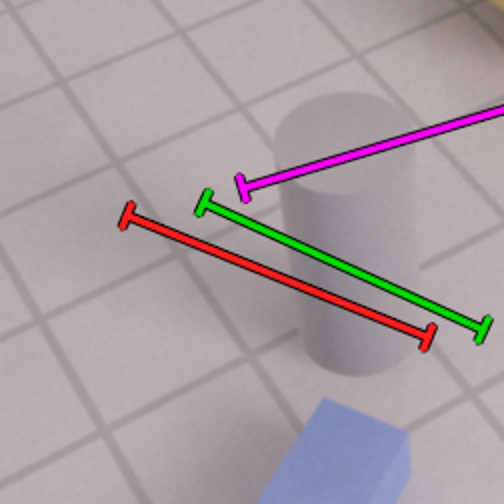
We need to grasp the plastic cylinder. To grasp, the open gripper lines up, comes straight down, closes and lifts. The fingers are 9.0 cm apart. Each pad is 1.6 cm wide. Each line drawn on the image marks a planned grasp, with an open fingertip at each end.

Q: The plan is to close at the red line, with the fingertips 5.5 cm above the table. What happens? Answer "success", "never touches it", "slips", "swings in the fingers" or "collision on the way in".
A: never touches it
